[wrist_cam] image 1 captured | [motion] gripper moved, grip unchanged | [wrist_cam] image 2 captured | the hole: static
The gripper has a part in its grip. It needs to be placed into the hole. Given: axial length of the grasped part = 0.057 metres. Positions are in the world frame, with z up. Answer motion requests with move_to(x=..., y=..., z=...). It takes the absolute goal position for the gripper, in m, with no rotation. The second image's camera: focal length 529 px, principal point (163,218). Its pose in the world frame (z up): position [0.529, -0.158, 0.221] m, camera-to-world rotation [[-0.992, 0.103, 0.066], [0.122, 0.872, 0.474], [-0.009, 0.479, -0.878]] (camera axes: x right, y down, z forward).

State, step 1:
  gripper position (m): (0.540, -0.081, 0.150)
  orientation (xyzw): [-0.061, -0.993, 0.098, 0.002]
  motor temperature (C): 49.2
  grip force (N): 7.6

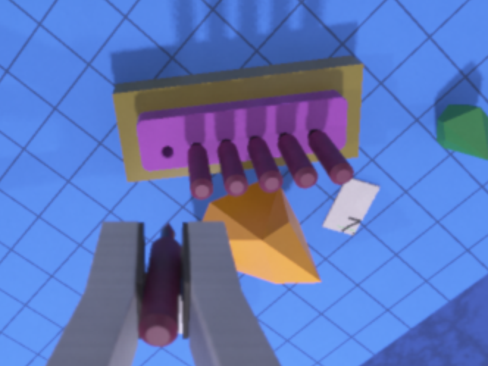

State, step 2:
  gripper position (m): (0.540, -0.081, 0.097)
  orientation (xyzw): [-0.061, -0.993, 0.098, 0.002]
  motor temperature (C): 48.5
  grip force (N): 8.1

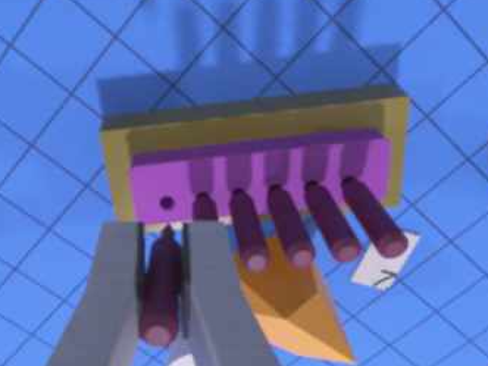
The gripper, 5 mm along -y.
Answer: move_to(x=0.540, y=-0.086, z=0.097)
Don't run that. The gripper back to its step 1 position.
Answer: move_to(x=0.540, y=-0.081, z=0.150)
